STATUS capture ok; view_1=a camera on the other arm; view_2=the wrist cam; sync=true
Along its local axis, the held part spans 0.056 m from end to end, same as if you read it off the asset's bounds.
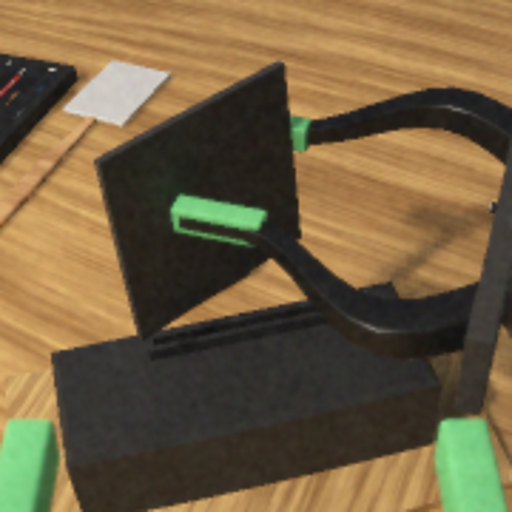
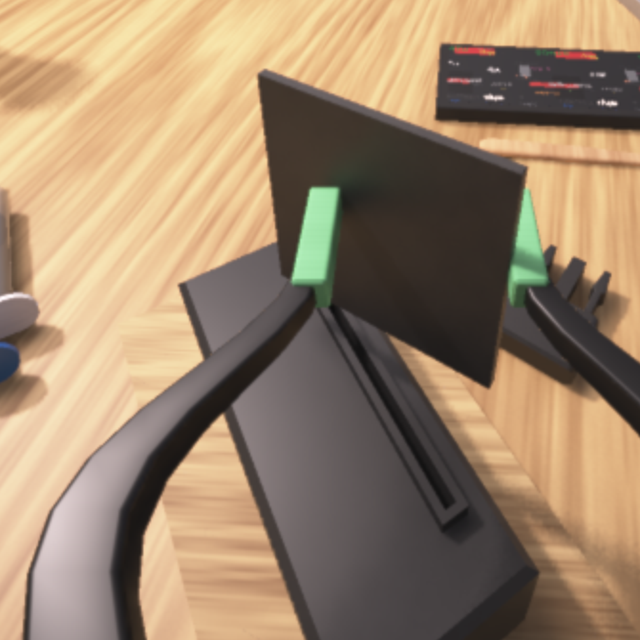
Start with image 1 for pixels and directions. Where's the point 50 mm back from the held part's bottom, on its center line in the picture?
[197, 130]

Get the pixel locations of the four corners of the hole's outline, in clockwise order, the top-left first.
[152, 338], [347, 297], [350, 303], [154, 345]

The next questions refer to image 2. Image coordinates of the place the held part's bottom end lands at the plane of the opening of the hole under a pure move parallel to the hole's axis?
[380, 354]

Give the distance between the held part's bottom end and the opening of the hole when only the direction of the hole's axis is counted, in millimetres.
12 mm

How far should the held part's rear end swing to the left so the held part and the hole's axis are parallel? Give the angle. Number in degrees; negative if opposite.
2

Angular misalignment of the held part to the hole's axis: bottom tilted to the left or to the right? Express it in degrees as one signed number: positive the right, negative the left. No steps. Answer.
-2

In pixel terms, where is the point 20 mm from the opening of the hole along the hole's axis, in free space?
[378, 333]

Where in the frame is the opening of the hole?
[380, 386]

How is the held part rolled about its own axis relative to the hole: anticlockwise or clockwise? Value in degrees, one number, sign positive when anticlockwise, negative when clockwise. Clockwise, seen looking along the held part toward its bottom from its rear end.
27

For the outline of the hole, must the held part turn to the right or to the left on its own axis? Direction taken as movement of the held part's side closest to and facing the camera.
Left

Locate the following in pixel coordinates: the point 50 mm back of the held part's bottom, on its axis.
[379, 144]

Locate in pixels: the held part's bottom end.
[379, 324]

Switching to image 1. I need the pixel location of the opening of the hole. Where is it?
[252, 321]

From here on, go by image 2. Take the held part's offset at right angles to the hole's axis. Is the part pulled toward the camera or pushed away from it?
pushed

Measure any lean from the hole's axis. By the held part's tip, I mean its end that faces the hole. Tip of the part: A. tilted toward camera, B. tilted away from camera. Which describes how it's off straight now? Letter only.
A

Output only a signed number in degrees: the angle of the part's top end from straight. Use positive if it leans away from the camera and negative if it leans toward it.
3

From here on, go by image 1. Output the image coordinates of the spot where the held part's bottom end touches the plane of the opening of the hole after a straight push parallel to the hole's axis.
[226, 316]

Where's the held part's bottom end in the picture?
[222, 286]

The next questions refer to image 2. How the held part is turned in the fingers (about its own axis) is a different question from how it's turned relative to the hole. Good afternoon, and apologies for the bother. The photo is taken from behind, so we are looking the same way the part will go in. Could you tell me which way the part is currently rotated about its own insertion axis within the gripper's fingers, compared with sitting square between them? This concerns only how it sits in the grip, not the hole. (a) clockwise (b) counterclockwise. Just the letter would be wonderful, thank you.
a

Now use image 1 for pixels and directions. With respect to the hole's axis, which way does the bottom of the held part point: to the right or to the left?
Right
